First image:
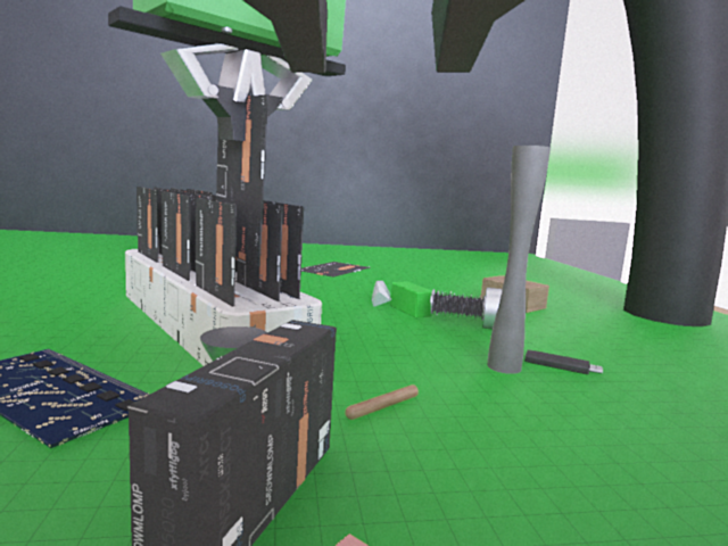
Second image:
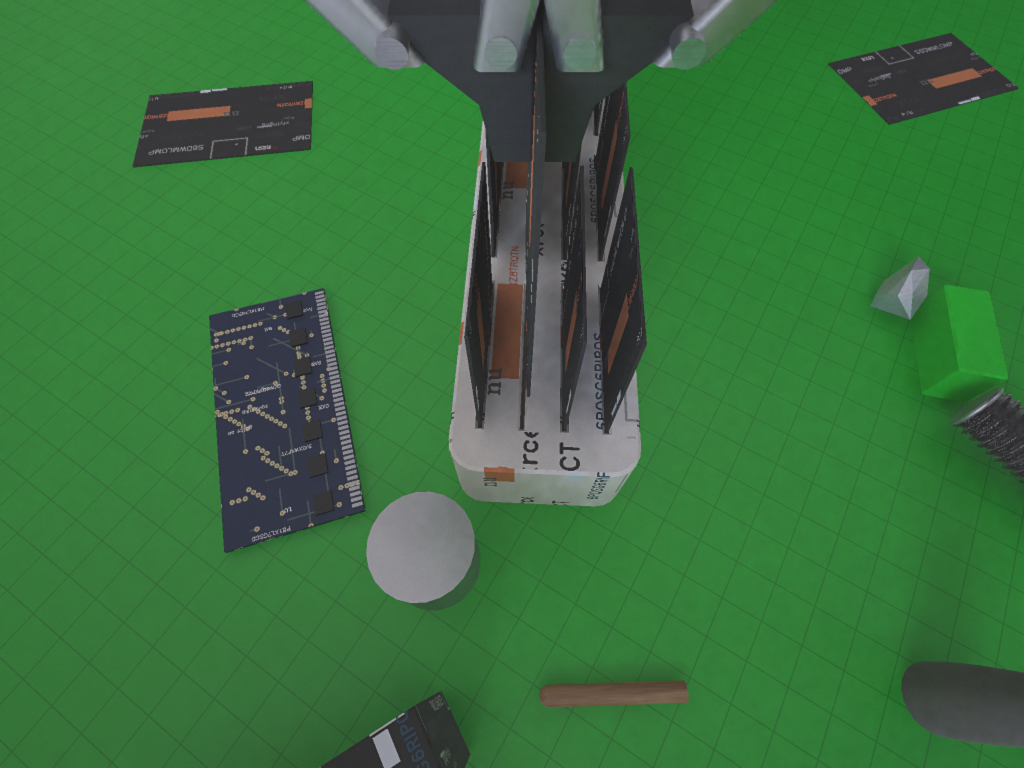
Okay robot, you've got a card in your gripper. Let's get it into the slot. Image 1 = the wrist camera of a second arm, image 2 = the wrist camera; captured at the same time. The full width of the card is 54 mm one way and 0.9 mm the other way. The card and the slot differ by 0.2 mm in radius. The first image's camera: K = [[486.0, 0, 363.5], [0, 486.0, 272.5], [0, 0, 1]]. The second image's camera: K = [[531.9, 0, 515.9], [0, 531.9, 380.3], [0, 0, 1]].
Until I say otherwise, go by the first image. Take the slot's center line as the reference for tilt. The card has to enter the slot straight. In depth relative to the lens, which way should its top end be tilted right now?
Away from the lens
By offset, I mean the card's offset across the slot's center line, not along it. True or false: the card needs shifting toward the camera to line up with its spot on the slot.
True
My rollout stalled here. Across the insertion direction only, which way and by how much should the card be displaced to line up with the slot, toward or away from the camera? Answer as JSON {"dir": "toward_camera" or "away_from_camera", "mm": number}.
{"dir": "toward_camera", "mm": 1.1}
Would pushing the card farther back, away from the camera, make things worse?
Yes
